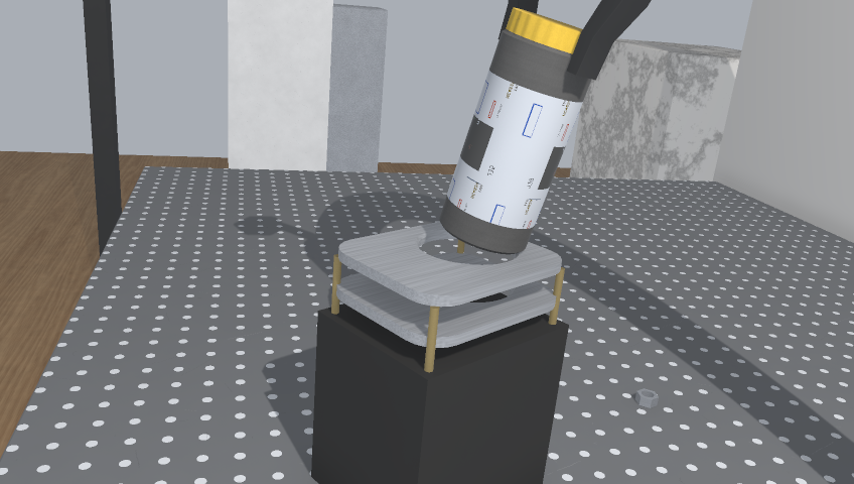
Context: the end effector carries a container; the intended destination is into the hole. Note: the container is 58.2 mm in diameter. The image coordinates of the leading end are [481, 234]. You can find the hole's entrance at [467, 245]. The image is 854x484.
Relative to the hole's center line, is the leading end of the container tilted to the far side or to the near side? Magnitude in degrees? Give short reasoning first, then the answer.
If it were straight, the container would be seen about 72° from end-on
It's seen about 71° from end-on
Its upper end leans 72 - 71 = 1° to the near side, so its leading end points to the far side
So: far side, 1 deg
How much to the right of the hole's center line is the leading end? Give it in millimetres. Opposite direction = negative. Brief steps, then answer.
Leading end at [481, 234], hole at [467, 245]
Gap along the axis ≈ 7.2 mm
Pushed straight in, it lands at [480, 244]
Its miss has a component of 13.1 px right
Scale that way ≈ 1.57 px/mm
Offset = 13.1 / 1.57 = 8.3 mm
So: 8.3
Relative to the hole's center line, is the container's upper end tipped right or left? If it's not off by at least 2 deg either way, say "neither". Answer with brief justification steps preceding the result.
Leading end at [481, 234]
50 mm back along its center line: [508, 161]
If it were straight, that would be at [490, 157]
The difference has a component of 17.7 px right
At about 1.64 px/mm, that's 17.7 / 1.64 = 10.8 mm
Its upper end leans asin(10.8 / 50) = 12° that way, so its leading end points left
So: right
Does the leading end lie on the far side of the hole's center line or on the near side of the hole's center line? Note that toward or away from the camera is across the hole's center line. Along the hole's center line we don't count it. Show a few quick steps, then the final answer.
Leading end at [481, 234], hole at [467, 245]
Gap along the axis ≈ 7.2 mm
Pushed straight in, it lands at [480, 244]
Its miss has a component of 2.4 px to the far side
Scale that way ≈ 0.51 px/mm
Offset = 2.4 / 0.51 = 4.7 mm
So: far side
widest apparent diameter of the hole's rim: 98 px
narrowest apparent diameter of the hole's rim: 32 px
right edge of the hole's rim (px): [516, 251]
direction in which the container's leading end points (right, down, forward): [-0.29, 0.88, 0.36]
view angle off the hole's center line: 71 deg
